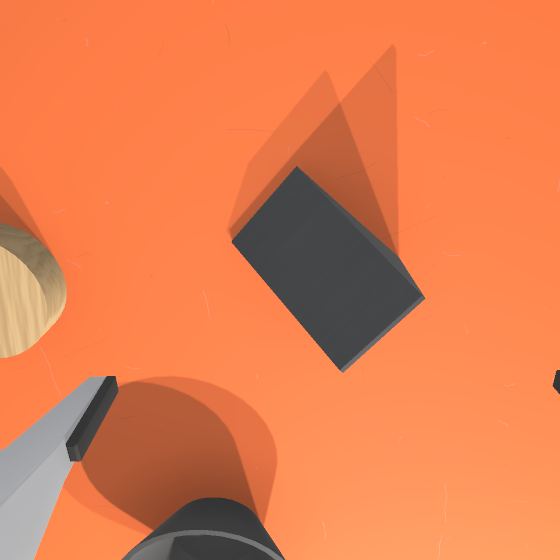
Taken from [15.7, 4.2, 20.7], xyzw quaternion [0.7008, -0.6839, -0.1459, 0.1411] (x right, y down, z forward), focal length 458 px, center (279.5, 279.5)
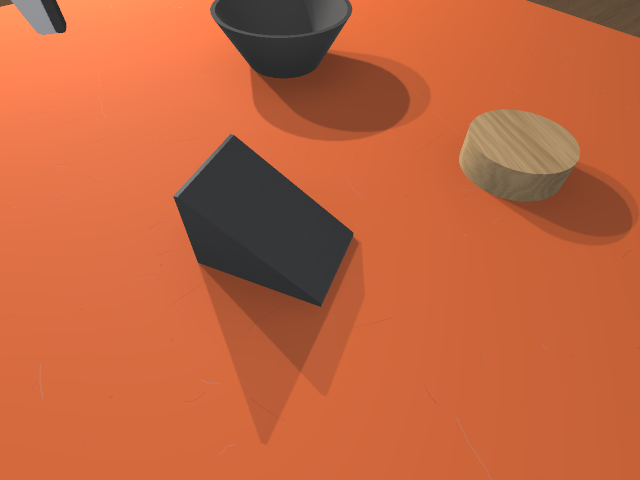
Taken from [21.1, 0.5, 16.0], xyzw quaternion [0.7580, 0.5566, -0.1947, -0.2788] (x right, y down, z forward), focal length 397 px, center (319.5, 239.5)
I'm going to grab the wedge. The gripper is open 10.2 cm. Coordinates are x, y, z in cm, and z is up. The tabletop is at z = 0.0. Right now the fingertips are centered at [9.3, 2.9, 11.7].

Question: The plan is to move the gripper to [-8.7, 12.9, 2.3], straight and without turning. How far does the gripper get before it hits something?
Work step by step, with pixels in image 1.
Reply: Path of the gripper's tip: [333, 380] to [124, 535]
Height above the table: 11.7 cm to 2.3 cm
After 19.3 cm, a finger hits the bowl at [234, 535].
Answer: About 19.3 cm

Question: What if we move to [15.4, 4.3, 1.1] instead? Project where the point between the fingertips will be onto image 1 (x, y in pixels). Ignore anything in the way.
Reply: [282, 91]

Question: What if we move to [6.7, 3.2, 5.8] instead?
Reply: [306, 343]
